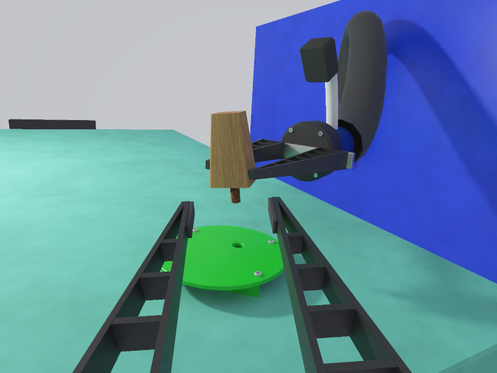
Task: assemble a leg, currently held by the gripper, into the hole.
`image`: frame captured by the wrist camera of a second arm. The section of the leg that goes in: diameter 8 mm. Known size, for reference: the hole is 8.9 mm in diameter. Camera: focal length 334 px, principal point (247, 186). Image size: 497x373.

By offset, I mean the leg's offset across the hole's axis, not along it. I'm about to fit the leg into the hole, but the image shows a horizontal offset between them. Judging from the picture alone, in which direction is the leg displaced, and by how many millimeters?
Left, 3.7 mm.
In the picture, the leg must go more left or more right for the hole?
More right
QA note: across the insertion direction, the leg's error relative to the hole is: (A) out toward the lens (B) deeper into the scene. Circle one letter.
A
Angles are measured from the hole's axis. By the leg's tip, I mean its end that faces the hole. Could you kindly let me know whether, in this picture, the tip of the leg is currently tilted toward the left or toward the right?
The tip is tilted toward the right.
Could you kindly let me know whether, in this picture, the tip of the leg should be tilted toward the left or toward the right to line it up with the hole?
The tip should be tilted toward the left.
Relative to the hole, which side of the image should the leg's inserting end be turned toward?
Left
